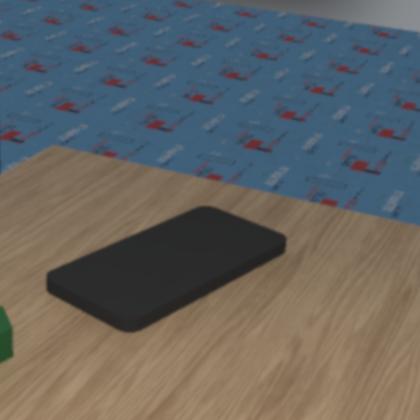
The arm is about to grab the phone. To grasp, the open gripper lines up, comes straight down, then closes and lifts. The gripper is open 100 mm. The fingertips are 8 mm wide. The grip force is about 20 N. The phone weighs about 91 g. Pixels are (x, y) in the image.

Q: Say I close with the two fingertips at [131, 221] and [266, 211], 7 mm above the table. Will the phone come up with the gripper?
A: No.
